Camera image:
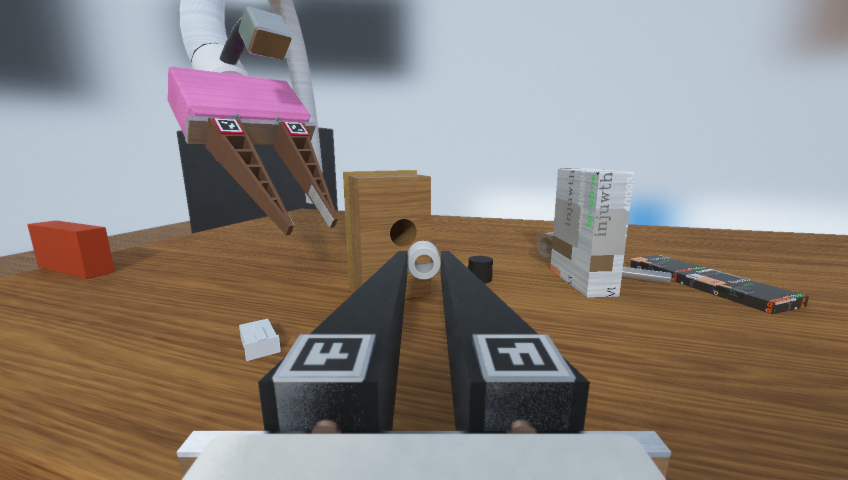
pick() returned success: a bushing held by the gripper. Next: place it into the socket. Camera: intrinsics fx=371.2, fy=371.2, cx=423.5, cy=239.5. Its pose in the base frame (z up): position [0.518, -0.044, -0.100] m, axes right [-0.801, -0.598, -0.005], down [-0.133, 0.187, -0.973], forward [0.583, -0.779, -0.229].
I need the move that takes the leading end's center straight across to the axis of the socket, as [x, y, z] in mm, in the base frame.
[-2.6, -4.1, 2.8]
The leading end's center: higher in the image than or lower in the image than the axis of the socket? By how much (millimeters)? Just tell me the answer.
2.8 mm lower
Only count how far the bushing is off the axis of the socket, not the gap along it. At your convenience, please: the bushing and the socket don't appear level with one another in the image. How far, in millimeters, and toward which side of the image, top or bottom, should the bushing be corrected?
Toward the top, 2.8 mm
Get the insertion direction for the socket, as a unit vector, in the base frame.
[0.85, -0.53, 0.00]
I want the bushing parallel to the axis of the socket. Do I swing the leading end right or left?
Left
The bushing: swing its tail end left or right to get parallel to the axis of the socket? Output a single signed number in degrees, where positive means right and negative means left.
+19
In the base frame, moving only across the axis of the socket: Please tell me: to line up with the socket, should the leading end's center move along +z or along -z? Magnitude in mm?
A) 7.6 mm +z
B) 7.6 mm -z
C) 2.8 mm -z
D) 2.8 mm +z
D
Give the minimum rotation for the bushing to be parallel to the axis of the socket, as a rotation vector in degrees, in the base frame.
[-1, -1, 19]
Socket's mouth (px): x=403, y=232
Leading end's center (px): x=423, y=256
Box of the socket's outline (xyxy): [390, 219, 416, 246]
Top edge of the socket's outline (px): x=403, y=219
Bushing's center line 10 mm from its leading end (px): x=423, y=260
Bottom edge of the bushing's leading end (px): x=423, y=271
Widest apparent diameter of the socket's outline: 28 px
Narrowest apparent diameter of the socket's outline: 26 px
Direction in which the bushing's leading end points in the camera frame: [-0.04, -0.20, 0.98]
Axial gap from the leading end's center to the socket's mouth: 48.6 mm
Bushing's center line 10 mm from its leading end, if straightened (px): x=429, y=260
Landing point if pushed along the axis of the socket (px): x=396, y=237
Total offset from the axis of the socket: 5.6 mm
